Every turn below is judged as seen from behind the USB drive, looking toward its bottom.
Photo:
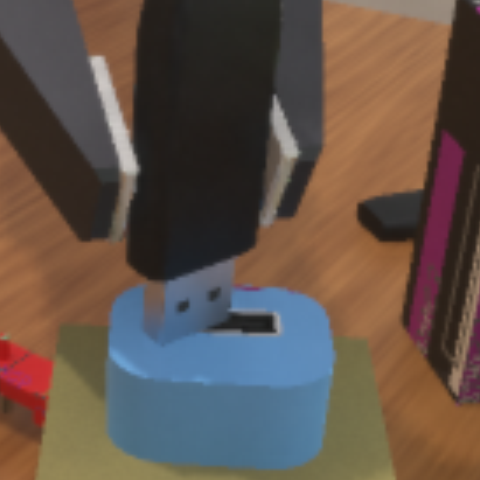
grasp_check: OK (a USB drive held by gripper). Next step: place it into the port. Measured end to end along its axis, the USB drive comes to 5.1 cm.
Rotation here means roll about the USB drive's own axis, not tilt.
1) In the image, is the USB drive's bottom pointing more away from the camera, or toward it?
away

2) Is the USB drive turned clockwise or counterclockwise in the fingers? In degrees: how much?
counterclockwise, 19°

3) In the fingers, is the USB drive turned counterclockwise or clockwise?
counterclockwise
